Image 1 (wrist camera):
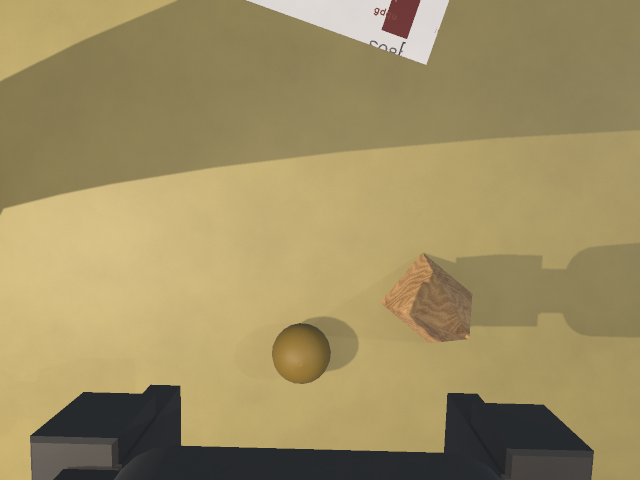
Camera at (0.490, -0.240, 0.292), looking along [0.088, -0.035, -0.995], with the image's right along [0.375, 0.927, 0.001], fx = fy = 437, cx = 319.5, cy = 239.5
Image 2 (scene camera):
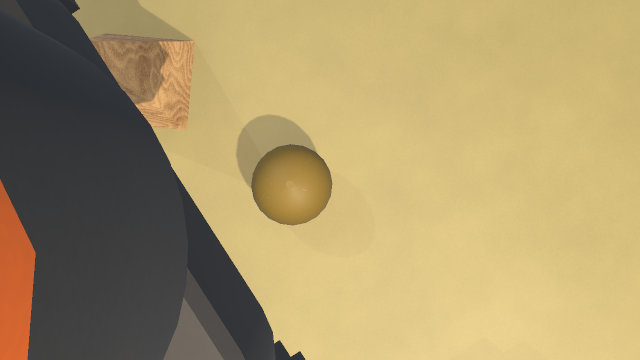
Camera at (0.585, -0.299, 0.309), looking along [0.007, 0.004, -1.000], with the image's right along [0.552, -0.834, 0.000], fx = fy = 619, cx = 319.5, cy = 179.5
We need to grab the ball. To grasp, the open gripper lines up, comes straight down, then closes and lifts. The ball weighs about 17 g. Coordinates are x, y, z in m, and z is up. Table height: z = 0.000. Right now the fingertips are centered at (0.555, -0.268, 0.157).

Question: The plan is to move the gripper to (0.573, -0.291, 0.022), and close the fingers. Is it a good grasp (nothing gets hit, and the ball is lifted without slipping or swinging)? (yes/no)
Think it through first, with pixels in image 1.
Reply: Open fingertips: (227, 348) and (361, 351)
Their height above the table: 0.022 m
Way in: clear.
The fingers overlap it by 0.016 m from their tips.
Width at the pads: 0.036 m
Once gripped, the pads press on it about 10° from head-on.
Weight: about 17 g
Center of mass: (301, 353), 0.003 m horizontally from the middle of where it's gripped
The pads can hold that.
Answer: yes

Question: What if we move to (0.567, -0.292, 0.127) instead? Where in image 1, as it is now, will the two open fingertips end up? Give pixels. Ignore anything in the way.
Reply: (162, 426) and (377, 432)

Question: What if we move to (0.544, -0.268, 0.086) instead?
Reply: (218, 322) and (394, 327)

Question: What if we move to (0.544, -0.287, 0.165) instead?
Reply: (101, 418) and (381, 425)

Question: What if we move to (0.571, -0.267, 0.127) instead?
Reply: (224, 413) and (440, 418)
